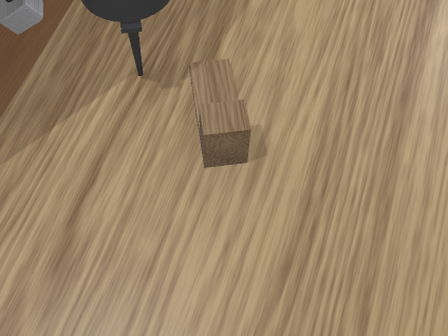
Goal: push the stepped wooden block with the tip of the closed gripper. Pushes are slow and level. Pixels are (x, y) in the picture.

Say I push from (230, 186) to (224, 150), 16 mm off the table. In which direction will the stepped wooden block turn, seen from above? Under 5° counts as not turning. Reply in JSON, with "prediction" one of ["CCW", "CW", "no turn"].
{"prediction": "no turn"}
